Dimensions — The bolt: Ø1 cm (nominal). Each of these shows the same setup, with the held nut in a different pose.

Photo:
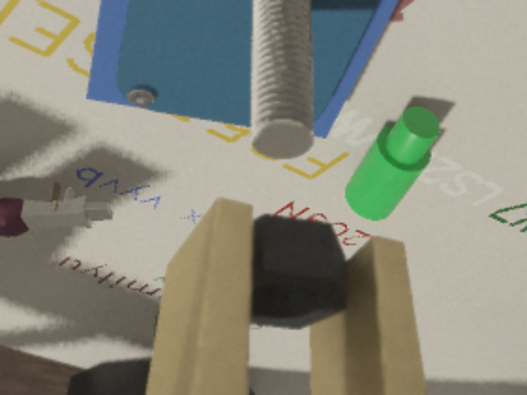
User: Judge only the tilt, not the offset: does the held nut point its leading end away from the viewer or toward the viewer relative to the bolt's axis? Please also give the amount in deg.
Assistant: 0.0°

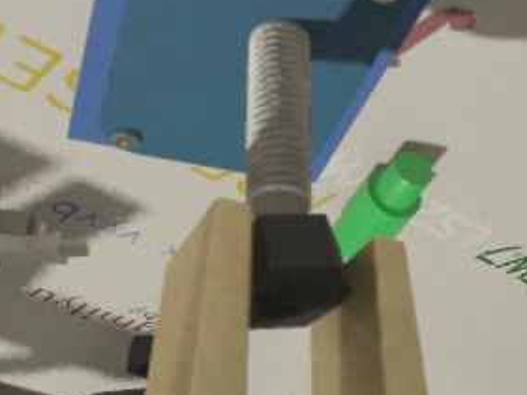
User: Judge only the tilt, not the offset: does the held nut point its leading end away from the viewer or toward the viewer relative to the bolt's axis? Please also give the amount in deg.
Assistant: away, 2.4°

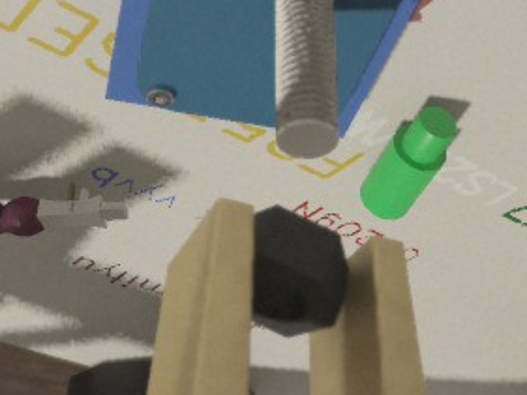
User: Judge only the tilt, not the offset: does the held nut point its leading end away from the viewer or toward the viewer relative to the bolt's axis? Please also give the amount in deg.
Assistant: away, 8.7°

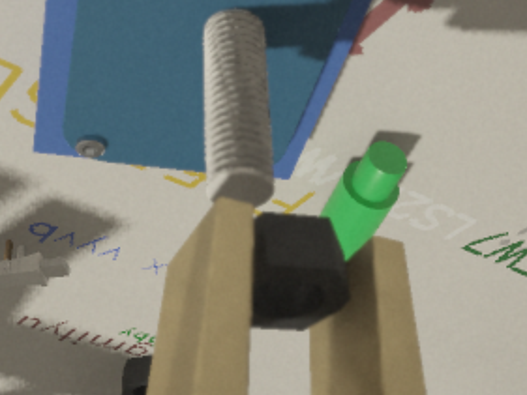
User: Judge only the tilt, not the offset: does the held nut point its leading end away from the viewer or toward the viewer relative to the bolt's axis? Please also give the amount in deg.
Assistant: away, 2.1°

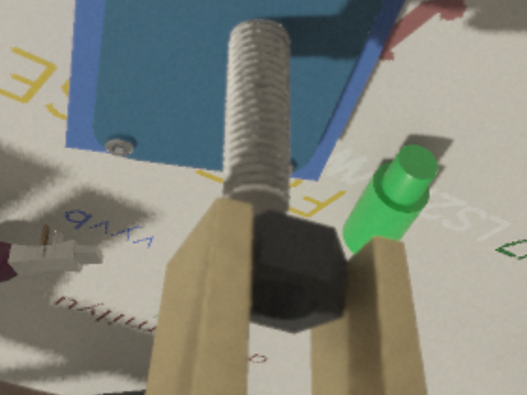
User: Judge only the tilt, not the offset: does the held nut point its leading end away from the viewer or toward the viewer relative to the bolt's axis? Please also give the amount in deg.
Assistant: away, 3.1°

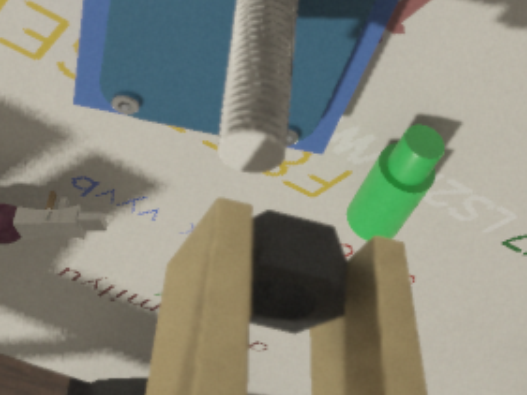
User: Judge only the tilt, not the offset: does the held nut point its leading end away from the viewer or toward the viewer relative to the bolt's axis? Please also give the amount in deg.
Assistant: away, 2.0°

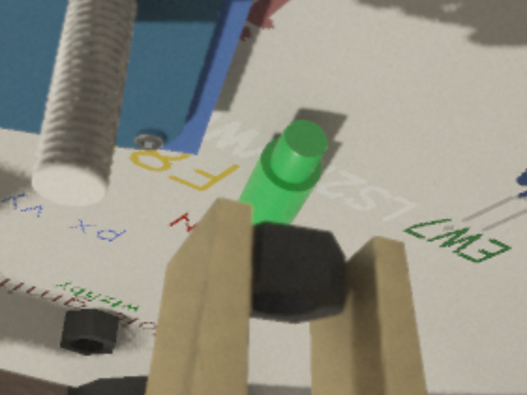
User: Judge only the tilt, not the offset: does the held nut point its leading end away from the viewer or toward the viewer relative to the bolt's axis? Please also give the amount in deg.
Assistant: toward, 6.6°
